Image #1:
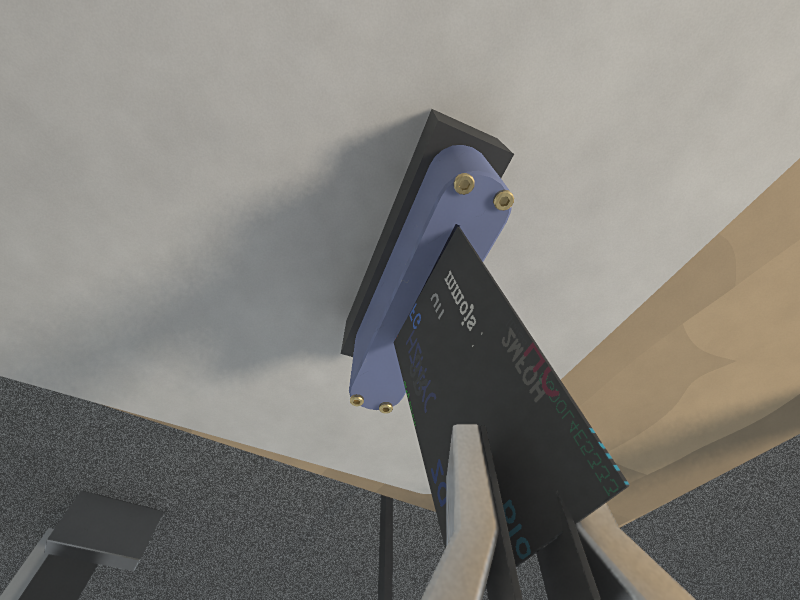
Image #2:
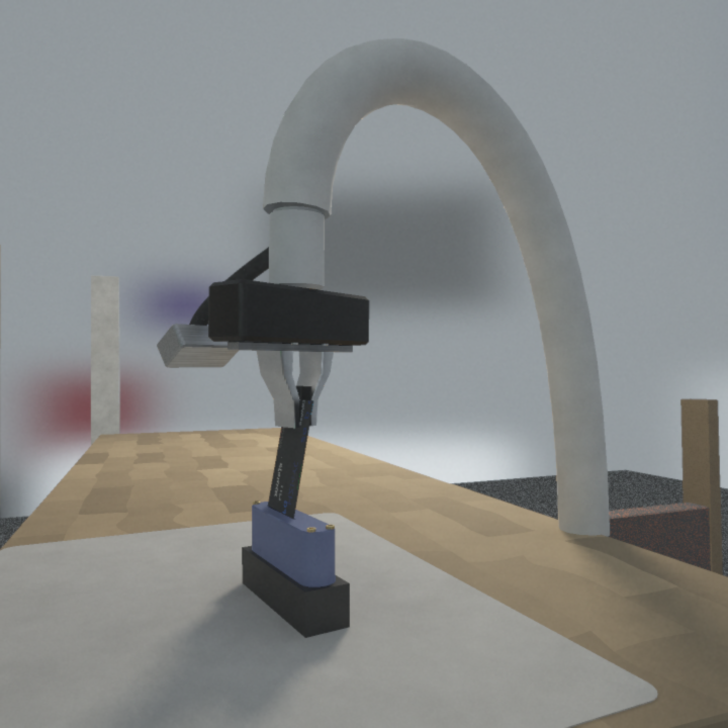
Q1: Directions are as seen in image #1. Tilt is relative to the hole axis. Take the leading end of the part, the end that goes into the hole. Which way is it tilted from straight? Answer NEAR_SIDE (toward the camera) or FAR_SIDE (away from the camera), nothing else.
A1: NEAR_SIDE

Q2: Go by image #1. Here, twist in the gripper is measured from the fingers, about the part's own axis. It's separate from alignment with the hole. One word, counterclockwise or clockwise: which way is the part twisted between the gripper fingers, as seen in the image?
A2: clockwise

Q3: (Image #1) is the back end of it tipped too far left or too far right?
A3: right

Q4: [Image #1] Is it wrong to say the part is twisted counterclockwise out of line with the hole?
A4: Yes

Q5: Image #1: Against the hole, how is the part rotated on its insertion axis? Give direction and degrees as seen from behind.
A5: Clockwise 2°

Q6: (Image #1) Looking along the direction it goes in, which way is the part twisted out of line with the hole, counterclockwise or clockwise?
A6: It's twisted 2° clockwise out of line.
